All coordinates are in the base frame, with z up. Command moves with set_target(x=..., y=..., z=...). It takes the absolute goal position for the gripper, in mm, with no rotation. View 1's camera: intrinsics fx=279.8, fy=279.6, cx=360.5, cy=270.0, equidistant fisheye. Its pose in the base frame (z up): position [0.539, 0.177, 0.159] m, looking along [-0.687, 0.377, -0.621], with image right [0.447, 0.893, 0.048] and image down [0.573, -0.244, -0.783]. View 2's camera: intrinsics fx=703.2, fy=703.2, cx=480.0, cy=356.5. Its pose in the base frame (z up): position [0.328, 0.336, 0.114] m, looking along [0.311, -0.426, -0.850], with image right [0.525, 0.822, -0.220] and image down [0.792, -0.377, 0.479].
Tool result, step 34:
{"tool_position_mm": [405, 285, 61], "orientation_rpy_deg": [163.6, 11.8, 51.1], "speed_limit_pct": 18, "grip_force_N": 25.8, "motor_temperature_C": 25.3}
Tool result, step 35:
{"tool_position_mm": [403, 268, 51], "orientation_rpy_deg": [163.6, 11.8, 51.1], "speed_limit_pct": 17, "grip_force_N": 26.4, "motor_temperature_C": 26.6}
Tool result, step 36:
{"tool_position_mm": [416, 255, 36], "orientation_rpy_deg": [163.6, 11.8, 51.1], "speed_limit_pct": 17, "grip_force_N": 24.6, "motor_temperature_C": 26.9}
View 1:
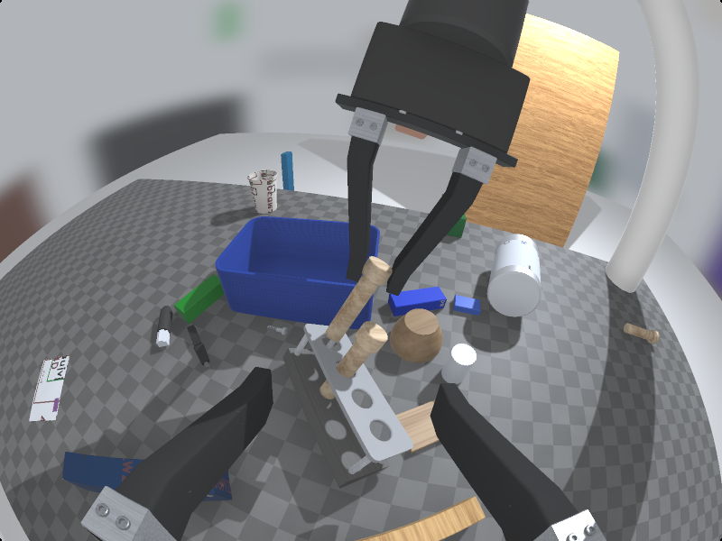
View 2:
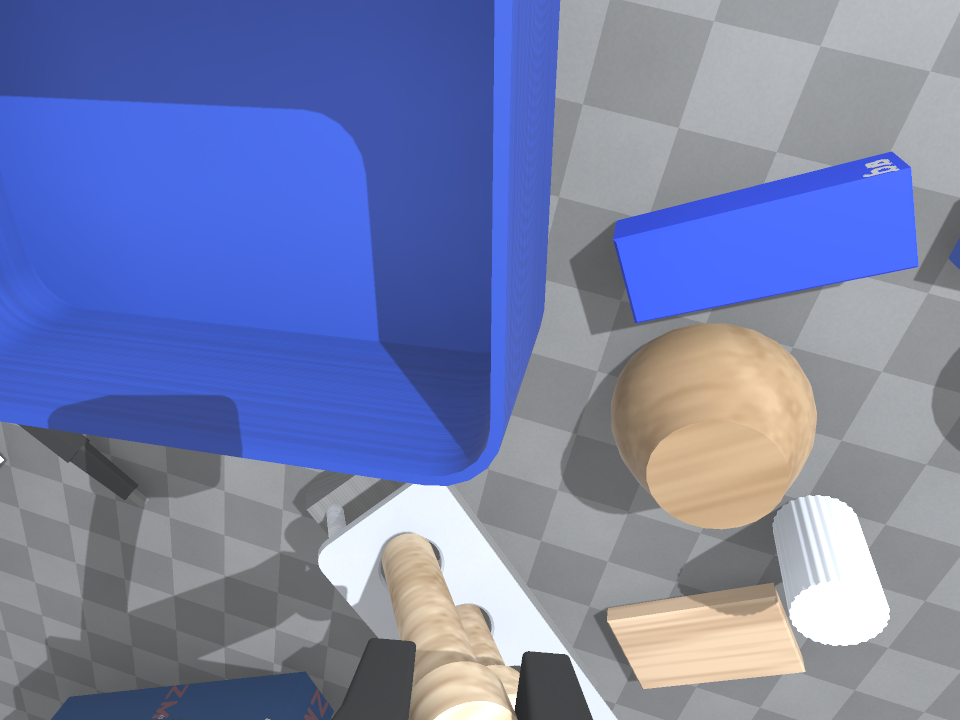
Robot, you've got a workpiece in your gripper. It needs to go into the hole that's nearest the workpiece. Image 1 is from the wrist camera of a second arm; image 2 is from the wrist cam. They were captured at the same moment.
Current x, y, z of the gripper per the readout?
[416, 255, 36]
